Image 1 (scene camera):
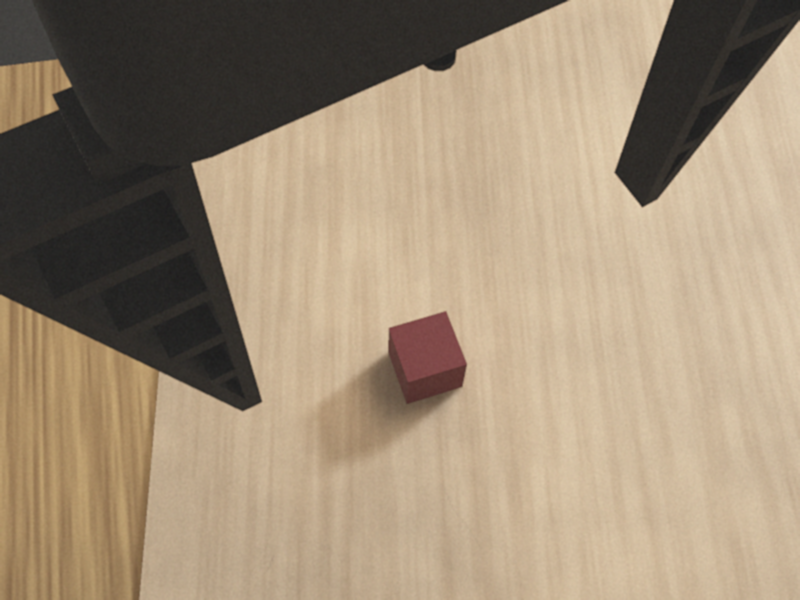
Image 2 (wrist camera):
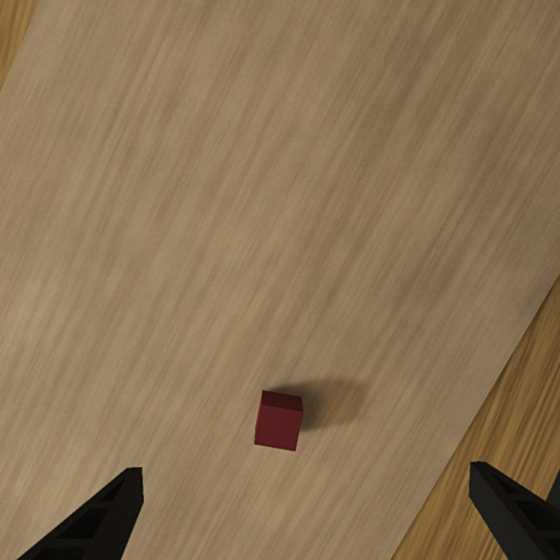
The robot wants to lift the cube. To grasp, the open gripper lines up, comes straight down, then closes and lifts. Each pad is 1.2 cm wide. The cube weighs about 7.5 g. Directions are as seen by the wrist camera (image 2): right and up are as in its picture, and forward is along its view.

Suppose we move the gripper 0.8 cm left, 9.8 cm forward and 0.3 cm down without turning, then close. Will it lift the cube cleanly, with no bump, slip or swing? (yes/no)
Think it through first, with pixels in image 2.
Open fingertips: [175, 417] and [387, 414]
Their height above the table: 0.7 cm
Way in: clear.
The fingers overlap it by 1.4 cm from their tips.
Width at the pads: 2.2 cm
Once gripped, the pads press on it head-on.
Weight: about 7.5 g
Center of mass: [278, 419], 0.1 cm horizontally from the middle of where it's gripped
The pads can hold that.
Answer: yes

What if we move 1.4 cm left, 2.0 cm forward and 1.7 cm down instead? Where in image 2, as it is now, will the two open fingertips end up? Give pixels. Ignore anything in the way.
[117, 511] and [410, 506]

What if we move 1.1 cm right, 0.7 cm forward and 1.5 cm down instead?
[179, 520] and [493, 514]
